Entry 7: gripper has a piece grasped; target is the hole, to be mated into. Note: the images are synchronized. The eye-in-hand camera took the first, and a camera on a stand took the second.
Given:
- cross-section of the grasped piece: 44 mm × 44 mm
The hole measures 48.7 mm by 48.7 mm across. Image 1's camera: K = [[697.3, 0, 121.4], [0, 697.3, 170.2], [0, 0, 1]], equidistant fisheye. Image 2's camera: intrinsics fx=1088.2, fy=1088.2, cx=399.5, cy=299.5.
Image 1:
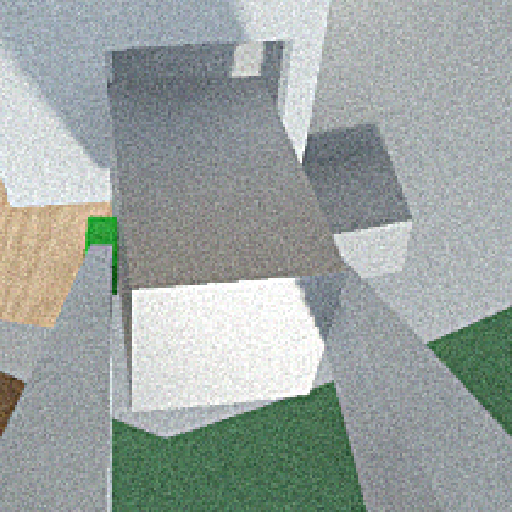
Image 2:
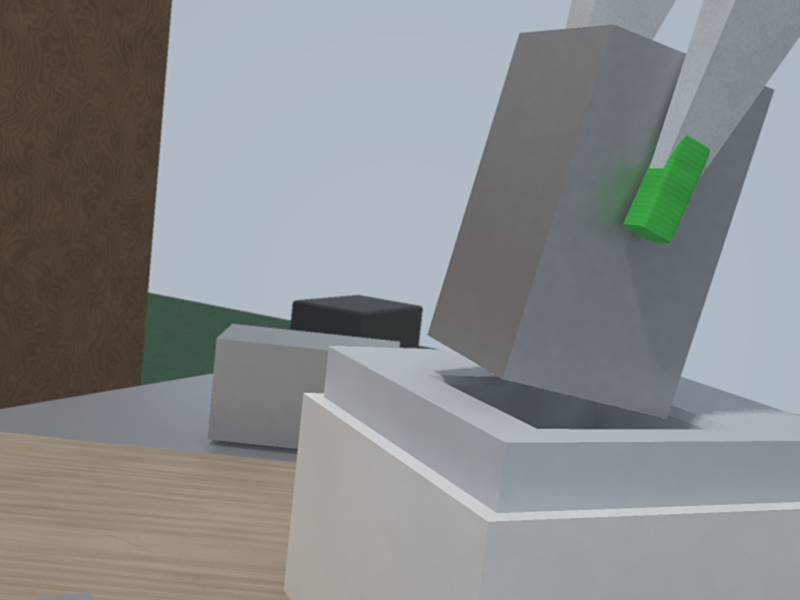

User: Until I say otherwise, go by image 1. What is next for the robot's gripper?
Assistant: Tilt the piece's tail end 4° left and 10° to the far side, pivoting on its tip. Roll it 3° counterclockwise, as seen from its tail end. Move the piece 6.0 mm right and 6.1 mm to the near side. Then push it straight in.
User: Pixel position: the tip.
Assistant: (182, 141)
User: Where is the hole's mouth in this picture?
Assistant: (198, 112)
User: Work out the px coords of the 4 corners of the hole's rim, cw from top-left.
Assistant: (111, 54), (286, 44), (270, 162), (121, 172)
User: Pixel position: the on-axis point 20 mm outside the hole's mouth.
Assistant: (206, 162)
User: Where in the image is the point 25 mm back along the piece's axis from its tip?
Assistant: (195, 194)
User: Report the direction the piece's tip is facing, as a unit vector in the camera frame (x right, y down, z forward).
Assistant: [-0.07, -0.61, 0.79]
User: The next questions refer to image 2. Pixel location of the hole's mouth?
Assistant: (574, 400)
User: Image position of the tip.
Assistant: (541, 375)
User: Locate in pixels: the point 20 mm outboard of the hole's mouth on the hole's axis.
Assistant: (585, 318)
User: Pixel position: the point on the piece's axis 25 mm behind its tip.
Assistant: (572, 276)
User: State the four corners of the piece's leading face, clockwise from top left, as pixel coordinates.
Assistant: (427, 335), (572, 372), (666, 419), (502, 379)
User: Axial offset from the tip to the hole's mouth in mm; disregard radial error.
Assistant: 5.0 mm
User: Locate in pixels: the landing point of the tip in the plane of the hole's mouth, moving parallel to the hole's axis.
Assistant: (539, 395)
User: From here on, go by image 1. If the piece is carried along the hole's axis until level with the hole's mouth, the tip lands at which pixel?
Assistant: (180, 129)
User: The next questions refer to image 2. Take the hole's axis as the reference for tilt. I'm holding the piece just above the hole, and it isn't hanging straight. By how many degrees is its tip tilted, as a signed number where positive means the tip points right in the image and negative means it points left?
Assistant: -10°
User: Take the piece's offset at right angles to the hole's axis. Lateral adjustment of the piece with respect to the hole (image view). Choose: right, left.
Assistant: Right
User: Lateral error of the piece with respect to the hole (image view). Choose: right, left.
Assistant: Left
